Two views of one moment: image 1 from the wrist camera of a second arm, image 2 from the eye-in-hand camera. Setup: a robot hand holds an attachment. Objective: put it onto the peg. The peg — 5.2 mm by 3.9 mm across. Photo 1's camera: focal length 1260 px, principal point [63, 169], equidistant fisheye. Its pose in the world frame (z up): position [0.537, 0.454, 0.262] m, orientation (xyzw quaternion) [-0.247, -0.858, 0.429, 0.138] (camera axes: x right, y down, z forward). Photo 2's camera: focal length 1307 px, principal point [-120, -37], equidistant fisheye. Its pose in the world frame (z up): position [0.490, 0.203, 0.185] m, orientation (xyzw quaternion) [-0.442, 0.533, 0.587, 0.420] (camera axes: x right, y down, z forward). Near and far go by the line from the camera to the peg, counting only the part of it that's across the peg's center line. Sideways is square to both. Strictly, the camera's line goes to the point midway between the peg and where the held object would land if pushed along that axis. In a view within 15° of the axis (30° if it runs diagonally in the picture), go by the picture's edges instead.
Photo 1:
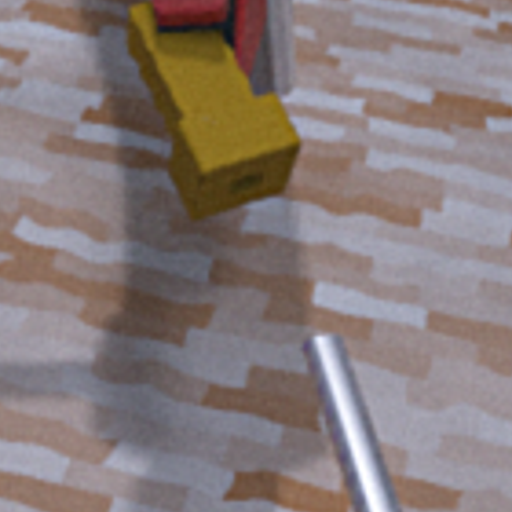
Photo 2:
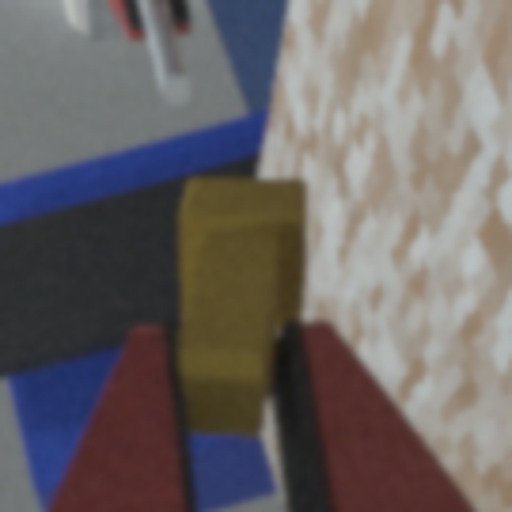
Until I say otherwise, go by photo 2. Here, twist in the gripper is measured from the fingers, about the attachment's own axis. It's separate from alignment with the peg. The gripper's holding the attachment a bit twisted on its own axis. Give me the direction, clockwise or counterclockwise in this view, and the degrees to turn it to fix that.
Clockwise, 7°
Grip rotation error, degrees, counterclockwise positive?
+7°
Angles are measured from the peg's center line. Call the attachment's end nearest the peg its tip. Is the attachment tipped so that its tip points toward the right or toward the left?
Its tip points toward the right.
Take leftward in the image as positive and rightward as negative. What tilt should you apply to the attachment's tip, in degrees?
13°
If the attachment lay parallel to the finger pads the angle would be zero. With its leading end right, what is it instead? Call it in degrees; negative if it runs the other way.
17
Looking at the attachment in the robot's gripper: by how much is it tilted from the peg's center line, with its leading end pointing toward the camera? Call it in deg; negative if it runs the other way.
-15
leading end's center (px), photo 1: [246, 183]
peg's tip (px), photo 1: [322, 345]
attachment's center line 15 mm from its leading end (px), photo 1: [204, 99]
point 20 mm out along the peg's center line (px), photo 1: [282, 227]
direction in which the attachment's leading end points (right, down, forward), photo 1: [0.35, 0.81, -0.47]
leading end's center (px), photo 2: [248, 234]
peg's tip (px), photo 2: [176, 89]
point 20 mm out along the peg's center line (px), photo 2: [199, 181]
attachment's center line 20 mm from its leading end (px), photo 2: [233, 328]
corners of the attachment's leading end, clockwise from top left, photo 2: [188, 176], [308, 177], [306, 289], [191, 287]
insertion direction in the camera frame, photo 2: [0.03, -0.51, 0.86]
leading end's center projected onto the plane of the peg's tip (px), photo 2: [203, 77]
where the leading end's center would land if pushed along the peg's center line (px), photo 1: [307, 366]
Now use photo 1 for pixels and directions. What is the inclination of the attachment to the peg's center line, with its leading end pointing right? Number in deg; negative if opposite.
7
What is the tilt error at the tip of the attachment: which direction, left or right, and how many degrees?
Right, 7°
